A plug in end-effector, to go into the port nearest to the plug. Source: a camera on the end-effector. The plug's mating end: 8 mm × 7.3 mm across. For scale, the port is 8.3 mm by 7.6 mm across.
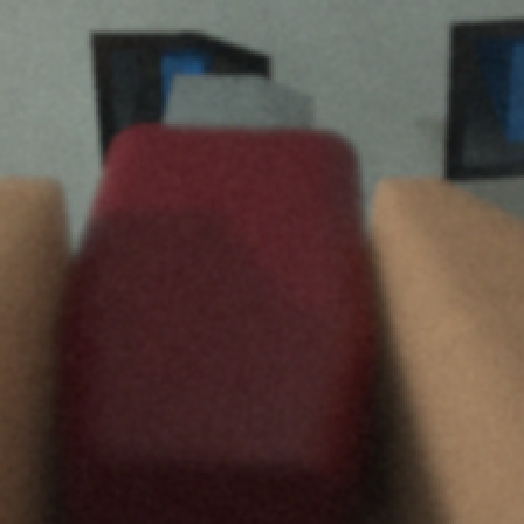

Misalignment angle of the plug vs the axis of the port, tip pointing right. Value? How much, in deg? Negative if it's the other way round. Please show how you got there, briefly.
Tip at (244, 141)
20 mm back along its center line: (223, 360)
If it were straight, that would be at (238, 393)
The difference has a component of 18.5 px left
At about 25.79 px/mm, that's 18.5 / 25.79 = 0.7 mm
Its tail end leans asin(0.7 / 20) = 2° that way, so its tip points right
=> 2

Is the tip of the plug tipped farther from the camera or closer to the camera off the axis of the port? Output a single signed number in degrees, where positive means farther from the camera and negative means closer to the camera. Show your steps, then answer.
If it were straight, the plug would be seen about 31° from end-on
It's seen about 26° from end-on
Its tail end leans 31 - 26 = 5° closer to the camera, so its tip points farther from the camera
=> 5

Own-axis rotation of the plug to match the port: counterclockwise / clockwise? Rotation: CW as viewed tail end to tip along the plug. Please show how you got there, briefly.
Across its tip, its midline runs from (176, 139) to (313, 143)
Matched to the port, that would run from (176, 141) to (313, 140)
So it's rolled about 2° clockwise
=> Counterclockwise

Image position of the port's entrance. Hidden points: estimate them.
(183, 114)

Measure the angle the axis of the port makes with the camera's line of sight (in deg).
30

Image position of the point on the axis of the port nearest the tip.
(180, 143)

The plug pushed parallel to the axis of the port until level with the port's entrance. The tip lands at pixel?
(245, 112)
